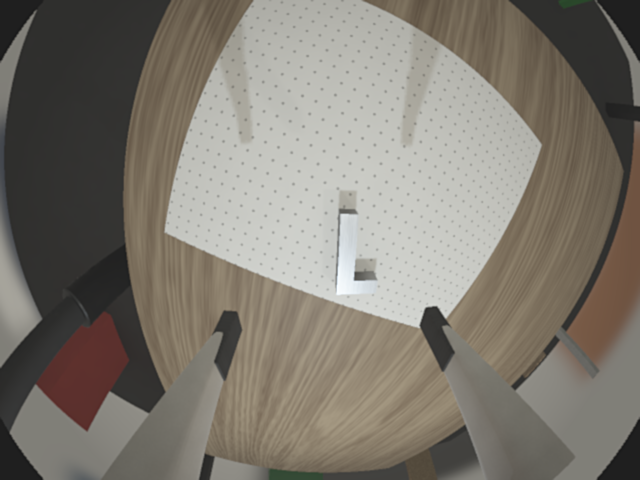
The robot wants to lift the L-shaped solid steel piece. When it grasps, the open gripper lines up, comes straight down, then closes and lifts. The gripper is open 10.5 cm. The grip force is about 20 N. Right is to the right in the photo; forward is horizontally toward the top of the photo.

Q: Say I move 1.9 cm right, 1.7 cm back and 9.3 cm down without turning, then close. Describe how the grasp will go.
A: It's held firmly, and lifts cleanly.
